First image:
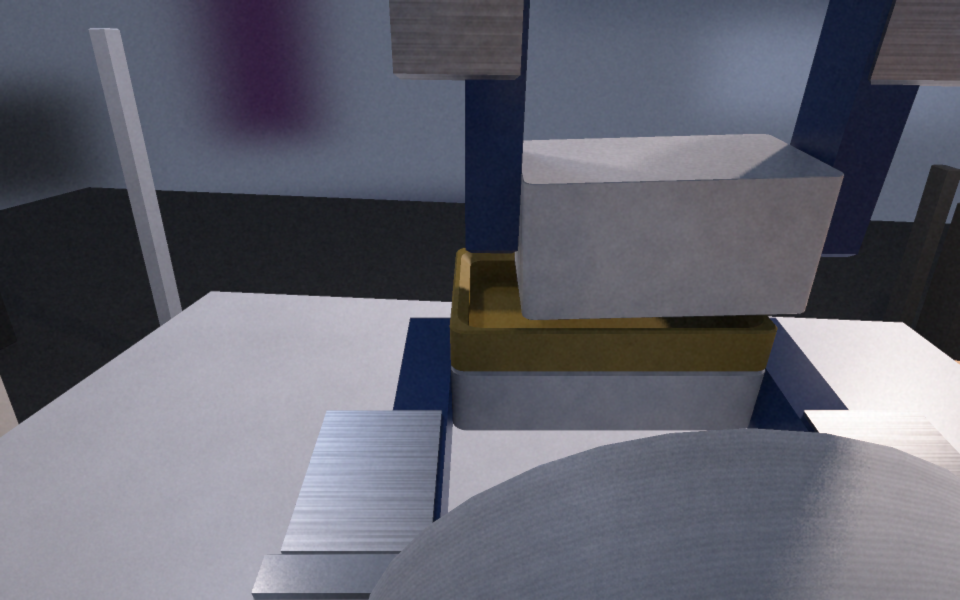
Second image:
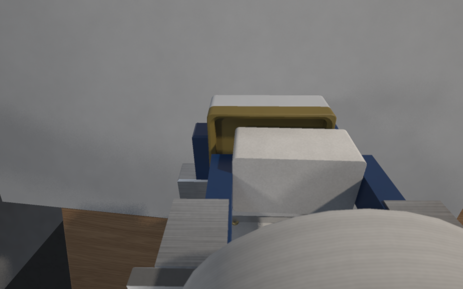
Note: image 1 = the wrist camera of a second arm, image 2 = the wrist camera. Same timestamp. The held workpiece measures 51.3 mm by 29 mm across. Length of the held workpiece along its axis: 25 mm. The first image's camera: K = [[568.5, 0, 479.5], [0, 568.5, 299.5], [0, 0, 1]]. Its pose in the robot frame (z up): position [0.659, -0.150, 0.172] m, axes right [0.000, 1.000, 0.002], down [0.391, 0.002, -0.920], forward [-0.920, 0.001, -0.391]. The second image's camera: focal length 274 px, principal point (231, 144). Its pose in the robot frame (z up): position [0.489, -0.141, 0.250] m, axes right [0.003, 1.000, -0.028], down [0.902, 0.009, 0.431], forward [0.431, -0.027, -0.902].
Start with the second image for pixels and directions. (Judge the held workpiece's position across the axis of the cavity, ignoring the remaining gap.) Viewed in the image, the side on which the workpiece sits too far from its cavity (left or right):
Right

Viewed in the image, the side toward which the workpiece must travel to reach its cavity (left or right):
Left

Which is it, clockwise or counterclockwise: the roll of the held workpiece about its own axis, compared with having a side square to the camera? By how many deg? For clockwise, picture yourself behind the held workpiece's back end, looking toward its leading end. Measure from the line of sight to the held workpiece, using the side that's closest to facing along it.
clockwise, 15°

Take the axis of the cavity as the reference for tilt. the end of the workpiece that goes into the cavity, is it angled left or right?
right

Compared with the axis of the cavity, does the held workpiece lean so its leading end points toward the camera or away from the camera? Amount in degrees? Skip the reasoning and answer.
0°

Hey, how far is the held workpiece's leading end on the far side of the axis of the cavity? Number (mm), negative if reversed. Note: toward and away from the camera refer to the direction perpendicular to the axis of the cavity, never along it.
4

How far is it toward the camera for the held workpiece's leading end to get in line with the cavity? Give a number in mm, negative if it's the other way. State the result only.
4
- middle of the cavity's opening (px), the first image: (597, 283)
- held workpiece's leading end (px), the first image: (645, 280)
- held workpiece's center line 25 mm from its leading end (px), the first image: (660, 157)
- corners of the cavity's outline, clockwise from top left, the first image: (470, 252), (700, 252), (757, 322), (467, 322)
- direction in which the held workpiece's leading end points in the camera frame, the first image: [0.03, 0.87, 0.49]
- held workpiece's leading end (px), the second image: (287, 154)
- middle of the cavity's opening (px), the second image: (269, 148)
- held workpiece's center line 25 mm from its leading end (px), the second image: (294, 187)
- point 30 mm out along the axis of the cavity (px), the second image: (275, 189)
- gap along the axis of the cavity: 2 mm
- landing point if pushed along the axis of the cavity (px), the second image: (287, 152)
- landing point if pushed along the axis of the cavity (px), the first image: (643, 288)
